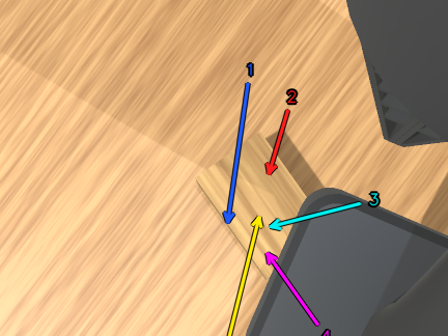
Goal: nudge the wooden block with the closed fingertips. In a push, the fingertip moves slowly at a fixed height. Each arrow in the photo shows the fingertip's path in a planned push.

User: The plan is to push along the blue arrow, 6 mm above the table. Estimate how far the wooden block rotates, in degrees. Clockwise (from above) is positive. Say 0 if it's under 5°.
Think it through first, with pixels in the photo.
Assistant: The push goes from (247, 83) to (227, 221).
In the photo, it goes mostly down.
The center of mass is at (262, 208).
The push's line passes left of the center of mass.
Pushing down, left of the center of mass, turns it counterclockwise.
Answer: -31
